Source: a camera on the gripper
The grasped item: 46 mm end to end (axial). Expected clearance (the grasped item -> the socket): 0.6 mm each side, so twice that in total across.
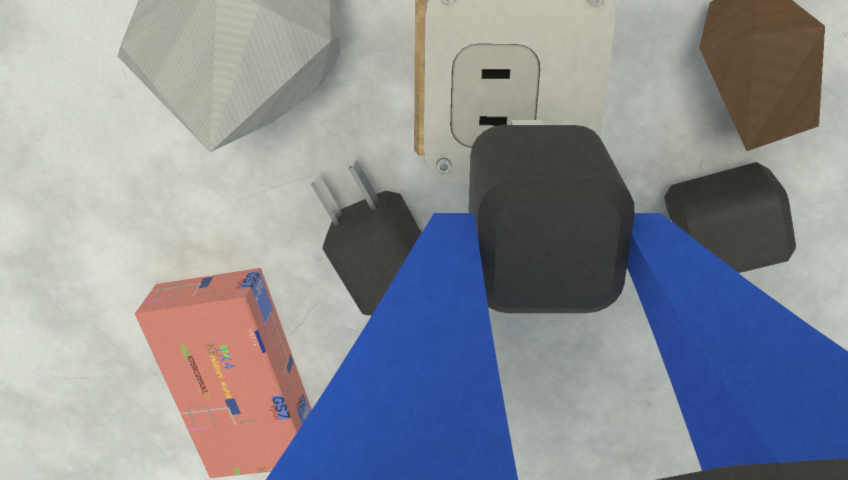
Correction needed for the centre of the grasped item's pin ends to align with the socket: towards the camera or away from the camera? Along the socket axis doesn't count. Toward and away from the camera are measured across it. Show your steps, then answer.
Tip at (524, 151), socket at (494, 97)
Gap along the axis ≈ 42.6 mm
Pushed straight in, it lands at (506, 89)
Its miss has a component of 4.7 px towards the camera
Scale that way ≈ 3.68 px/mm
Offset = 4.7 / 3.68 = 1.3 mm
=> away

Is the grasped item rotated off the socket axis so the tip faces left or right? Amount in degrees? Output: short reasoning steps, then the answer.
Tip at (524, 151)
30 mm back along its center line: (542, 214)
If it were straight, that would be at (542, 214)
The difference has a component of 0.0 px right
At about 5.64 px/mm, that's 0.0 / 5.64 = 0.0 mm
Its tail end leans asin(0.0 / 30) = 0° that way
=> 0°

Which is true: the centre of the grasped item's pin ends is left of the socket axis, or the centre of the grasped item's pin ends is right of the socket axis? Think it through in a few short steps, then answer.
Tip at (524, 151), socket at (494, 97)
Gap along the axis ≈ 42.6 mm
Pushed straight in, it lands at (506, 89)
Its miss has a component of 13.3 px right
Scale that way ≈ 3.88 px/mm
Offset = 13.3 / 3.88 = 3.4 mm
=> right
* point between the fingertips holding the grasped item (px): (545, 224)
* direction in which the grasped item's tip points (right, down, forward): [0.00, -0.48, 0.88]
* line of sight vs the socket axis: 19°
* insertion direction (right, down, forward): [0.00, -0.48, 0.88]
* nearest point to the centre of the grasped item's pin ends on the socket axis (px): (510, 161)
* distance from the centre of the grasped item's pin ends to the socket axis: 3.7 mm
